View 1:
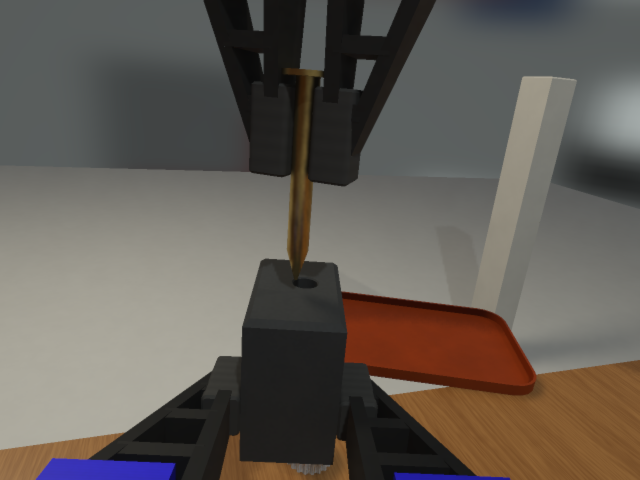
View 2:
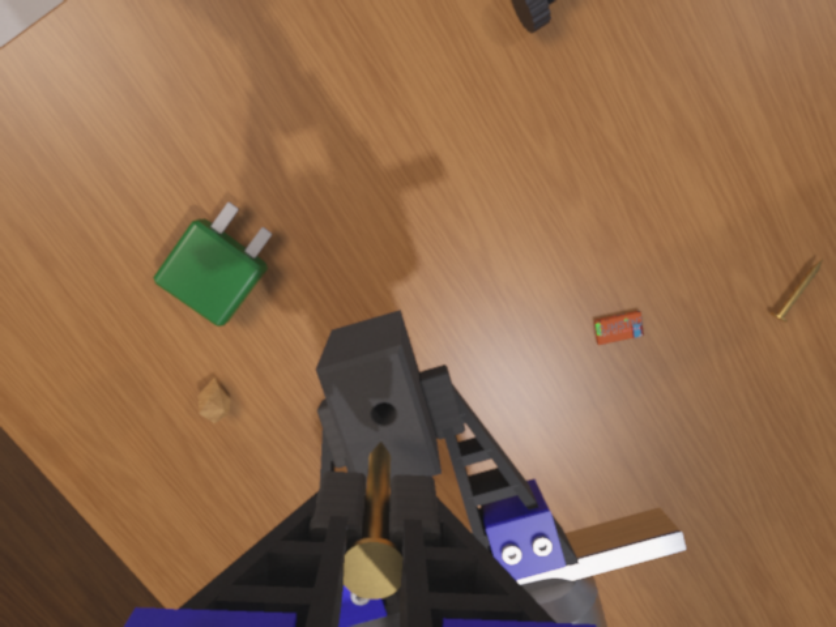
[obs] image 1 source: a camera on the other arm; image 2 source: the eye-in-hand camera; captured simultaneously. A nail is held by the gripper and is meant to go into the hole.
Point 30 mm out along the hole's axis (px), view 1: [314, 147]
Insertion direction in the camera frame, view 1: [-0.08, 0.94, 0.33]
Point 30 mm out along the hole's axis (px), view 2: [380, 487]
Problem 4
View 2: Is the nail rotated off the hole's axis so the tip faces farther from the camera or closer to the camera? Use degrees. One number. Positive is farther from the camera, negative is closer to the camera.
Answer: 0
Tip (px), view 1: [295, 279]
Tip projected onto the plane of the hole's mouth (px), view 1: [294, 291]
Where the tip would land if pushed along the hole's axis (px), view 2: [381, 436]
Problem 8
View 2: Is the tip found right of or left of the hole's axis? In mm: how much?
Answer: 0 mm
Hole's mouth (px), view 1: [305, 282]
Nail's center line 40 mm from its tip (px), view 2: [373, 564]
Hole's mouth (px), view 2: [384, 414]
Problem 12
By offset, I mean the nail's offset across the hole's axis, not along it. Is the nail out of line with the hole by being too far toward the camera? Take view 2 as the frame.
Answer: No
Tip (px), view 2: [381, 442]
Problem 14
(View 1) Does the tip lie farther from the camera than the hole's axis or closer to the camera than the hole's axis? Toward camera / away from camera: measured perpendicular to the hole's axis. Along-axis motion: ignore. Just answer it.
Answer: Closer
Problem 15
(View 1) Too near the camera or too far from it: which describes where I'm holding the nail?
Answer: Too near the camera.
